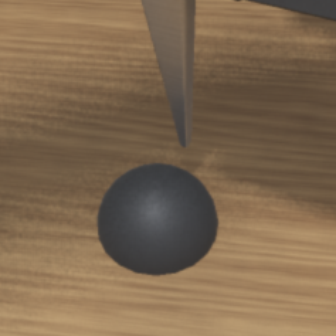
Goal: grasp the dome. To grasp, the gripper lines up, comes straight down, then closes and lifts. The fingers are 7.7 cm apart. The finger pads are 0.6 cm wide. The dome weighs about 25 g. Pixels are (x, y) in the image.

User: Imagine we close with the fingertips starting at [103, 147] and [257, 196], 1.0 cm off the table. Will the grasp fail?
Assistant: Yes
